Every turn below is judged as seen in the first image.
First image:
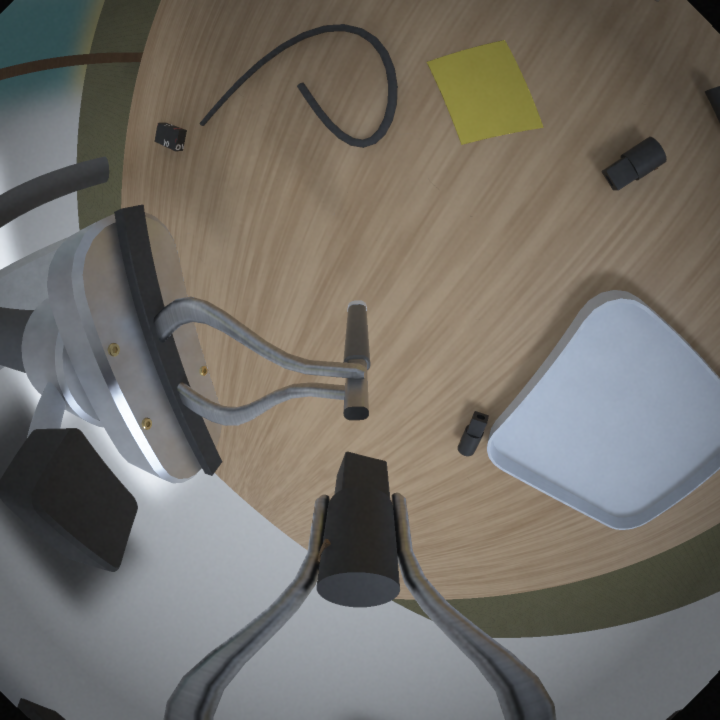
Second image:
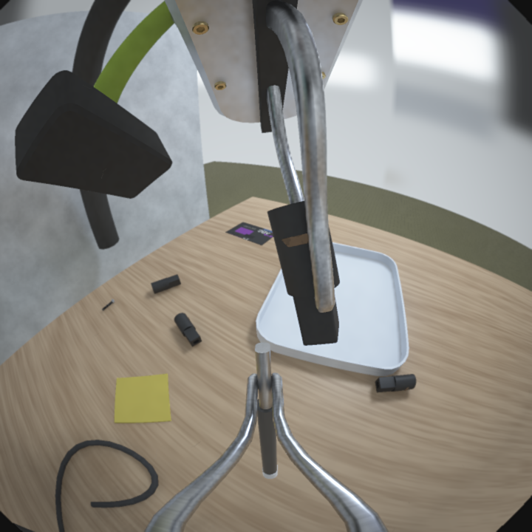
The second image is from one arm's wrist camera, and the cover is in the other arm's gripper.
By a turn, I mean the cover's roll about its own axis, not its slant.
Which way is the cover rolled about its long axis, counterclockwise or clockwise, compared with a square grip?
Clockwise
